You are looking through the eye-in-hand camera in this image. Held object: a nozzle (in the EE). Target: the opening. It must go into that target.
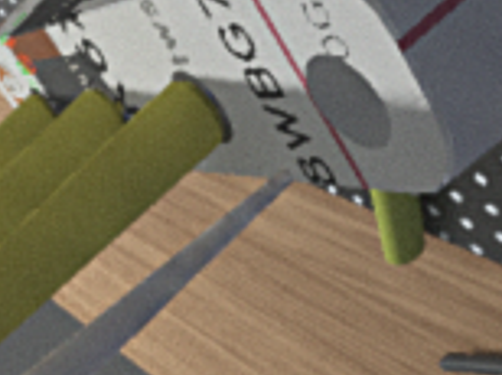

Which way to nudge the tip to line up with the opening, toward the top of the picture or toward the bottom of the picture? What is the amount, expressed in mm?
2 mm up
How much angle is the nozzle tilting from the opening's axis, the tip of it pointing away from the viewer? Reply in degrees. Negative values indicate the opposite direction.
-1
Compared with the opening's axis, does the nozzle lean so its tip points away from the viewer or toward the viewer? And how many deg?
1° toward
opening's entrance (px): (347, 102)
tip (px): (288, 174)
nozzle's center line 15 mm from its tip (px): (149, 297)
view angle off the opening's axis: 69°
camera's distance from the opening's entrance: 11.8 cm
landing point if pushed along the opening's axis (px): (360, 112)
